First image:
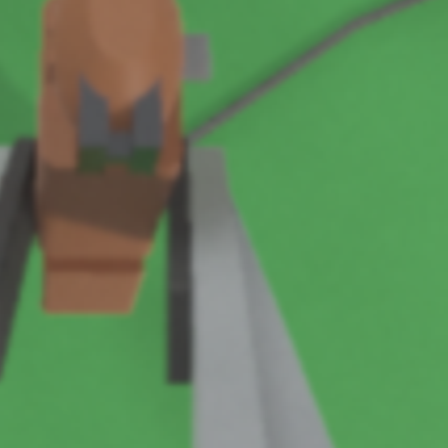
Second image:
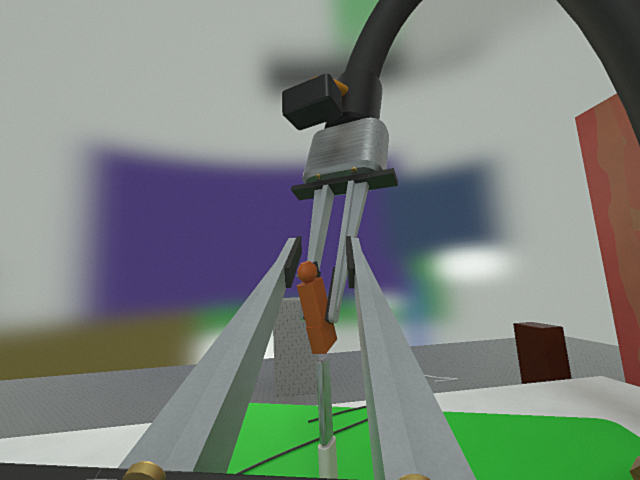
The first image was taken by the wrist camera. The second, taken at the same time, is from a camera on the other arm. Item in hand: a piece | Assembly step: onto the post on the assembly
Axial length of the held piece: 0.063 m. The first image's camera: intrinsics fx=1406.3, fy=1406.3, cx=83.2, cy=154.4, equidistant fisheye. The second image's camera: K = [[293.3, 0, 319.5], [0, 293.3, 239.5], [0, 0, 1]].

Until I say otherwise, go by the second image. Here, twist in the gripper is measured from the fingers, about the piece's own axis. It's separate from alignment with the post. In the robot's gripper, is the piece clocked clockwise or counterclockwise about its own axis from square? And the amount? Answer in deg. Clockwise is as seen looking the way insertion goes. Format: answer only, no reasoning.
Counterclockwise, 1°
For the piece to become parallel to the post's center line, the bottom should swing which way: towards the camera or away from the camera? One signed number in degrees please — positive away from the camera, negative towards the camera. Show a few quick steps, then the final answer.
If it were straight, the piece would be seen about 78° from end-on
It's seen about 66° from end-on
Its tail end leans 78 - 66 = 12° towards the camera, so its bottom points away from the camera
Final answer: -12
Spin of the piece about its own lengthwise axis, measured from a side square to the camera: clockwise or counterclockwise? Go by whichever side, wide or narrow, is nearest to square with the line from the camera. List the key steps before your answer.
Across its bottom, its midline runs from (318, 346) to (332, 346)
Square to the camera, that would run from (317, 348) to (333, 344)
So it's rolled about 30° clockwise
Final answer: Clockwise
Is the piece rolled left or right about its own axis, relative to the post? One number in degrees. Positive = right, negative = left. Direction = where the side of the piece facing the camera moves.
-4
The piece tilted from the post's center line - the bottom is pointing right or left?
Right
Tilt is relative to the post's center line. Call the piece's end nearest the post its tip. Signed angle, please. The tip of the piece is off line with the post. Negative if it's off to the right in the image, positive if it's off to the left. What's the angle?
-10°
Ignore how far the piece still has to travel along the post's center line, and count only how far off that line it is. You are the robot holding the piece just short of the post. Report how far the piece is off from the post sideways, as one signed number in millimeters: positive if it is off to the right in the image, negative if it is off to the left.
+2.4 mm
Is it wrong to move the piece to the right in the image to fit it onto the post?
Yes
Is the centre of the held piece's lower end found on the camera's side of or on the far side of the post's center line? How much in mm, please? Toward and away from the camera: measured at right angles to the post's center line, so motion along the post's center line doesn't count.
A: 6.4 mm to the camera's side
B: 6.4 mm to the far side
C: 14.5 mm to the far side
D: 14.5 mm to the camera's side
B
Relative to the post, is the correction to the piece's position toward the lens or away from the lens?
Toward the lens
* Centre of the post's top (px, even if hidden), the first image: (82, 181)
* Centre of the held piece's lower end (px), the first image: (86, 231)
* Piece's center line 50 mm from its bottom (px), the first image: (112, 72)
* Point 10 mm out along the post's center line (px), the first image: (80, 176)
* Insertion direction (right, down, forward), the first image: [0.01, 0.08, 1.00]
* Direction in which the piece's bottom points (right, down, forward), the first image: [-0.05, 0.35, 0.94]
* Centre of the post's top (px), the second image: (322, 358)
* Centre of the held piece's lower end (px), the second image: (325, 346)
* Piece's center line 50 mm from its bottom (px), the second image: (309, 279)
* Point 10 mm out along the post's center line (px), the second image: (321, 343)
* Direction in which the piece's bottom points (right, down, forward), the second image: [0.23, 0.97, 0.08]
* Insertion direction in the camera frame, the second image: [0.05, 0.99, -0.14]
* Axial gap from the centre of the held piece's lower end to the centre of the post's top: 6.8 mm
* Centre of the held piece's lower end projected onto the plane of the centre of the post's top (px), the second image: (325, 356)
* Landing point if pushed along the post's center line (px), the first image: (87, 232)
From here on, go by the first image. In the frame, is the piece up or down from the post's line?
It's down from the line in the frame.
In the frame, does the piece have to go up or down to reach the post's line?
It has to go up in the frame.
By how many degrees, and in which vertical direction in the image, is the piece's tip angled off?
16° down
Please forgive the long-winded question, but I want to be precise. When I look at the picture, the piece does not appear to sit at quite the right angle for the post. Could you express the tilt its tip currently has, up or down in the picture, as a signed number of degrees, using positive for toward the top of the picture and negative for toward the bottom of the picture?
-16°
